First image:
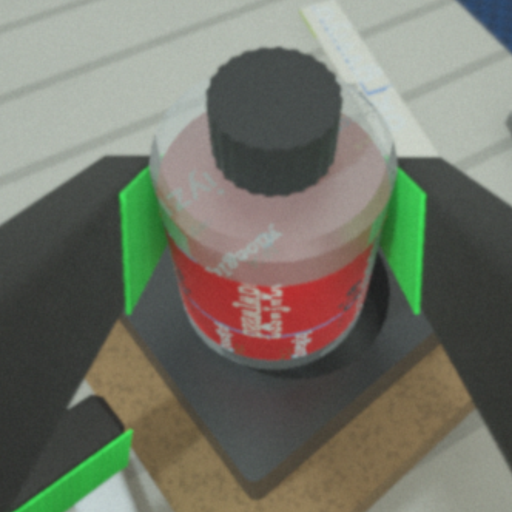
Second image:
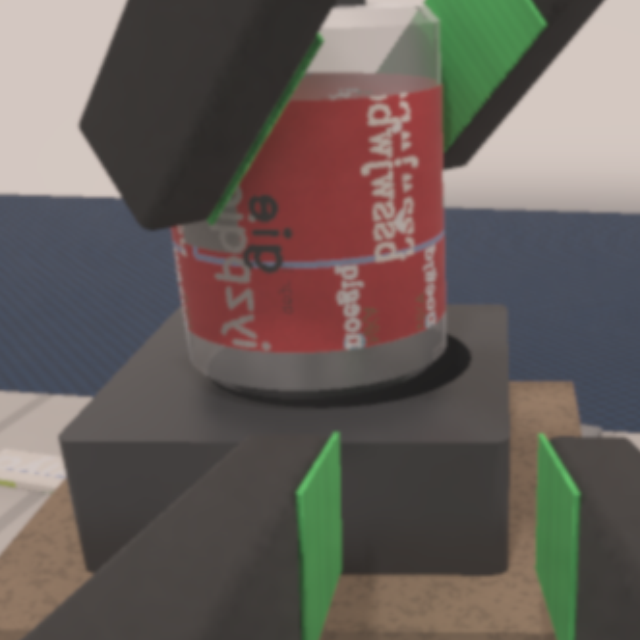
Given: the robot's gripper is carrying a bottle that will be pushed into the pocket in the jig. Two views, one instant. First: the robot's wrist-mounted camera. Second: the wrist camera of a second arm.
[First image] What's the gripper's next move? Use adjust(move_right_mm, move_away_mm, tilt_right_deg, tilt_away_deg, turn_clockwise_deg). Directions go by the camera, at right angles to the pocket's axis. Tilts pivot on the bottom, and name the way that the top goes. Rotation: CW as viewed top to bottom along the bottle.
adjust(4.9, 0.7, 0, 0, 0)
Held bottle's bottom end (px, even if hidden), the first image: (273, 284)
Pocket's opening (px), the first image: (295, 285)
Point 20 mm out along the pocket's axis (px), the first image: (298, 242)
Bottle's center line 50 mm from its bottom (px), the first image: (274, 149)
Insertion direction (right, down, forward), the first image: [-0.03, 0.55, 0.83]
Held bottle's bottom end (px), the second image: (320, 356)
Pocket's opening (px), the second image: (341, 358)
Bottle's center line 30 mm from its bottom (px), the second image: (305, 163)
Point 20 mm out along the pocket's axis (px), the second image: (332, 237)
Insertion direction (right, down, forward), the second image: [0.01, 0.89, 0.45]
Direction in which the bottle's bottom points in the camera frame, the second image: [0.01, 0.89, 0.45]
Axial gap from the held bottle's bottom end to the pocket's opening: 1.9 mm
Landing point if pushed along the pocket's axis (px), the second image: (321, 367)
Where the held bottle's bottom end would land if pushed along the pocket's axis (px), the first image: (273, 288)
